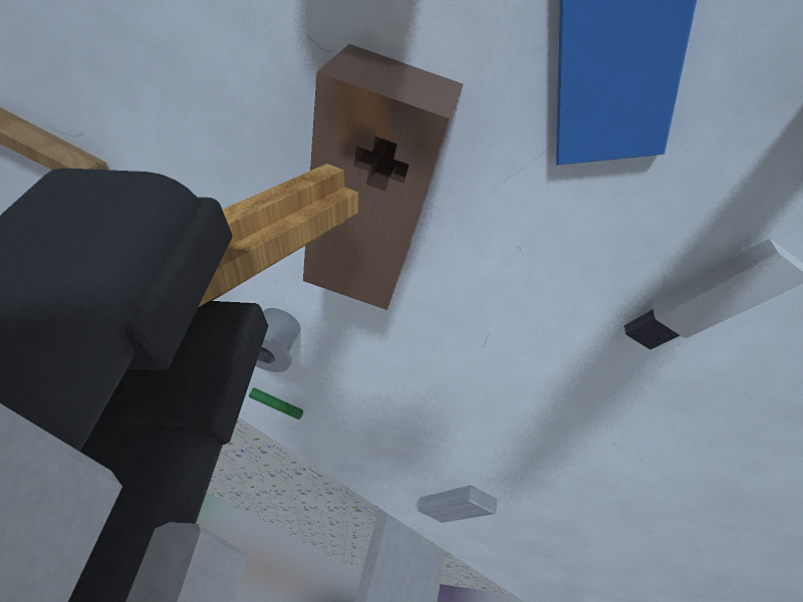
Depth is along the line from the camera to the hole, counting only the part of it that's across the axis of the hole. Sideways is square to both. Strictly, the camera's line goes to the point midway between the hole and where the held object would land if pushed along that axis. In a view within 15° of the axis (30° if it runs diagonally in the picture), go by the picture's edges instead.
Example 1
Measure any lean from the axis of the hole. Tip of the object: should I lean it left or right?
Left.

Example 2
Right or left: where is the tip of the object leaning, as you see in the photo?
right

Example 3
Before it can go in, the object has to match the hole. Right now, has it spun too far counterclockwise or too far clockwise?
counterclockwise

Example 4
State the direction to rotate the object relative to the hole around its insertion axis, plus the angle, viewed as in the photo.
clockwise, 12°

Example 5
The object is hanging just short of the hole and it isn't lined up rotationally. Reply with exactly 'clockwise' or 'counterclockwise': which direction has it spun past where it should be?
counterclockwise

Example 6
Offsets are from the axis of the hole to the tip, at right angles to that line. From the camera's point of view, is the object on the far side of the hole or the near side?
The far side

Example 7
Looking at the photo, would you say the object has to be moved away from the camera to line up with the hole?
No

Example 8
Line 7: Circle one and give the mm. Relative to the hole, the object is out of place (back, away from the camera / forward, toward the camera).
Back, away from the camera, 6 mm

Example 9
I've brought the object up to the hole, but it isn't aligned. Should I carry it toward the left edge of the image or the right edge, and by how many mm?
The right edge, 5 mm

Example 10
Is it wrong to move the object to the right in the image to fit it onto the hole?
No
